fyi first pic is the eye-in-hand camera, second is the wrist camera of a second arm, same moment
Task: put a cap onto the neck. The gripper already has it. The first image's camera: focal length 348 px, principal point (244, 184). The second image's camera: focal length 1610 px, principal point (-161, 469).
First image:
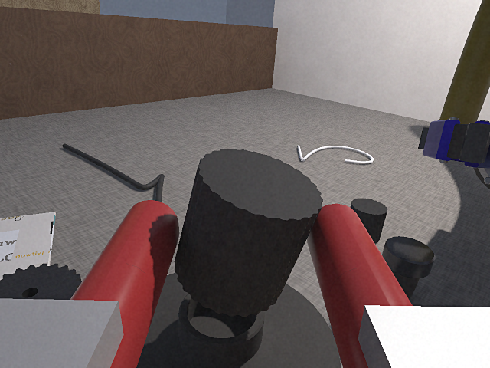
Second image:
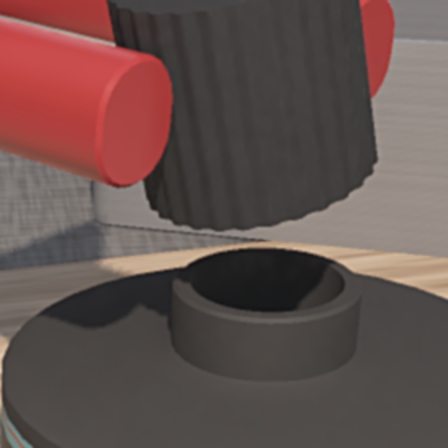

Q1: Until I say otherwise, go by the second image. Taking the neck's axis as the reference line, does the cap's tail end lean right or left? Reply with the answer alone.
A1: left
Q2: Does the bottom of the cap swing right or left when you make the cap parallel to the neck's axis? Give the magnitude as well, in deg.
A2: 11° left
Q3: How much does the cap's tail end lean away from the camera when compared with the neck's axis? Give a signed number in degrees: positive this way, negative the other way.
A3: -7
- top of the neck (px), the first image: (222, 309)
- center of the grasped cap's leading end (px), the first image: (229, 270)
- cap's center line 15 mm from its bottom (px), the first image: (244, 227)
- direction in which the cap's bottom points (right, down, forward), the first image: [-0.28, 0.84, 0.47]
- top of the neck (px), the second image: (266, 281)
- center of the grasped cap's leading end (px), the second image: (259, 174)
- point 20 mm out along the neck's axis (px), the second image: (276, 139)
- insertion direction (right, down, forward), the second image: [0.07, 0.86, 0.50]
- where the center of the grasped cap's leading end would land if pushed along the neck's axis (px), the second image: (252, 281)
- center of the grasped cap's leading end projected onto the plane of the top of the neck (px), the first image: (226, 312)
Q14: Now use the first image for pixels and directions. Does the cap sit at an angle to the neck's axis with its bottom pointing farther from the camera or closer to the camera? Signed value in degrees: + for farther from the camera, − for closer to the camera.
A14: +5
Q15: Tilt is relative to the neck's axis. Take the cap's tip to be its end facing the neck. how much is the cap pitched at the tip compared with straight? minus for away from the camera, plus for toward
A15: -5°
